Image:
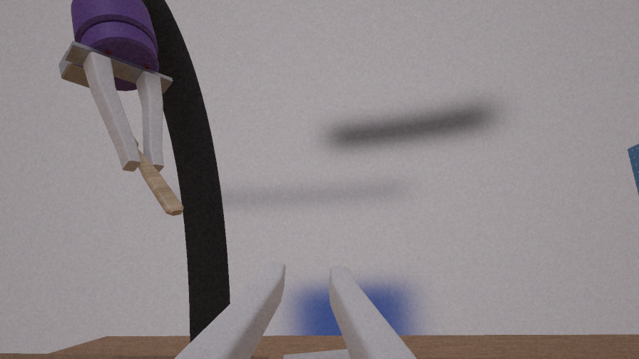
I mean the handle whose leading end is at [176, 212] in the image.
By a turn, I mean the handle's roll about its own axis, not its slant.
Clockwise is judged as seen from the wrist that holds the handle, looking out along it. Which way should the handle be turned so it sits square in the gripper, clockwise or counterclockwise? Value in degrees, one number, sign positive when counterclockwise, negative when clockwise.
16
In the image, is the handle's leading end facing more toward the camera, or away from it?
toward
